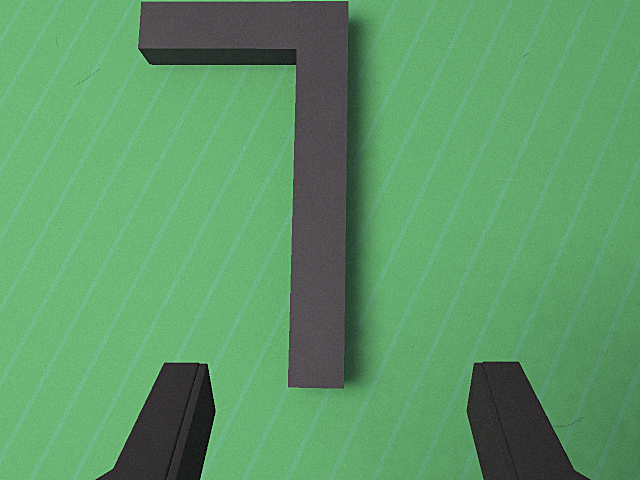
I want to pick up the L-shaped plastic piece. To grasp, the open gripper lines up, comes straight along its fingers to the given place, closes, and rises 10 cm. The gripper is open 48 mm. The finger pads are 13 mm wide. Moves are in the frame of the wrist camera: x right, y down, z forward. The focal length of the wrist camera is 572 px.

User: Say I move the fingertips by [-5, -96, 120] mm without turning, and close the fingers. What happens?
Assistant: The fingers miss it, and close on air.

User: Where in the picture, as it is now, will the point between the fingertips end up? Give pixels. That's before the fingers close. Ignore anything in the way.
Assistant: [315, 67]

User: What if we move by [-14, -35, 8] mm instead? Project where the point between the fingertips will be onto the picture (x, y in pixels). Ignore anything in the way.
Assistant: [267, 202]

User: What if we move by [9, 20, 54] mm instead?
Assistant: [364, 409]

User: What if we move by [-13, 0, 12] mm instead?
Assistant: [273, 372]
